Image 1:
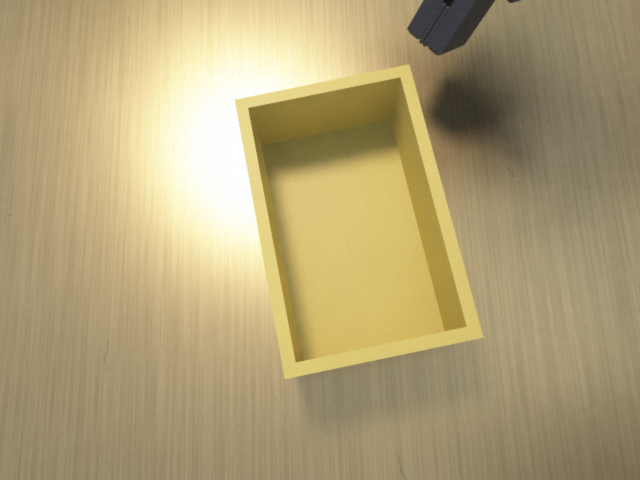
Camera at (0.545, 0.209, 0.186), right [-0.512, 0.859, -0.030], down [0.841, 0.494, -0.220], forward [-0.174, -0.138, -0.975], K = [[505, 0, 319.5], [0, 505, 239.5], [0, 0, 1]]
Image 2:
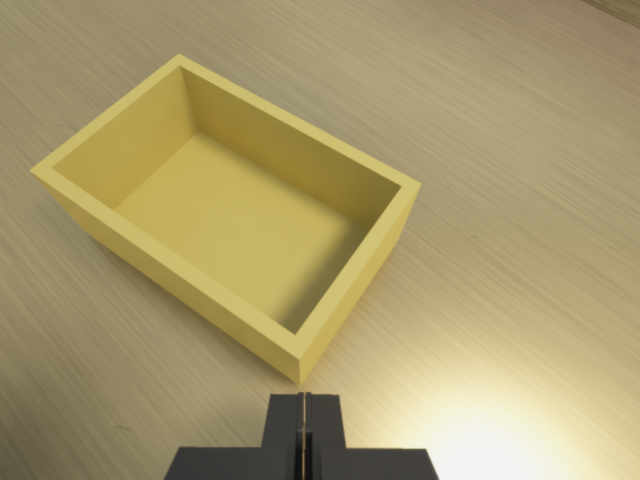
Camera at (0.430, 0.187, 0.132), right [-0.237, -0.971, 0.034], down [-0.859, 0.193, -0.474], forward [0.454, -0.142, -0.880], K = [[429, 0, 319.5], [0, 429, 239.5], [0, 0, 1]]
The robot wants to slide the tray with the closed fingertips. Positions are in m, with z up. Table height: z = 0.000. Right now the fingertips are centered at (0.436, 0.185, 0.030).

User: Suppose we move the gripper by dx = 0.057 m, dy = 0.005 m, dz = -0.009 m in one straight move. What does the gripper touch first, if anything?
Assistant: The tray

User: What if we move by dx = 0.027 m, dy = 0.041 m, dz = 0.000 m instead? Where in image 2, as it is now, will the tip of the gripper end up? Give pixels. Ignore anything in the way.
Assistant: (107, 357)

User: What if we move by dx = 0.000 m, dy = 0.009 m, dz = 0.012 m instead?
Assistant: (259, 443)

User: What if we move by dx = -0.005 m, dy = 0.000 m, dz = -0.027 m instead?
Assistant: (307, 462)
